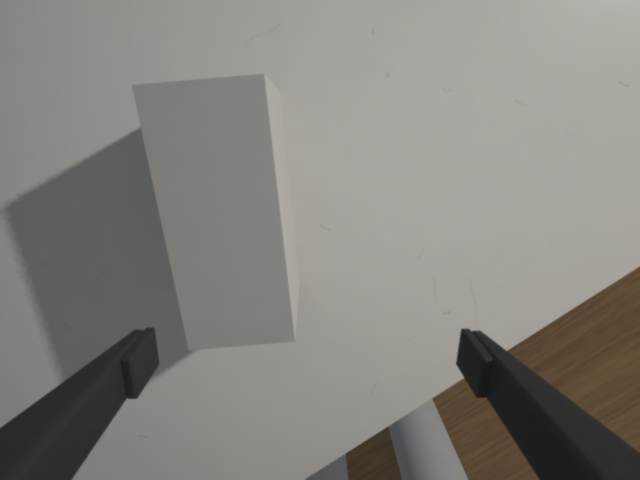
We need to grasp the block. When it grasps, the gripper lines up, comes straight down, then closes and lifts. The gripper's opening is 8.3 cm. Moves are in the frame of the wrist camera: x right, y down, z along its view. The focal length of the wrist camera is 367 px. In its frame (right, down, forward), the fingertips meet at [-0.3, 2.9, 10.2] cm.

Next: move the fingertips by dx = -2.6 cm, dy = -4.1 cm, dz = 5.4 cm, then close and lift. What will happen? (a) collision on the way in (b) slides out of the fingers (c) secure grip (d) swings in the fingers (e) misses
c
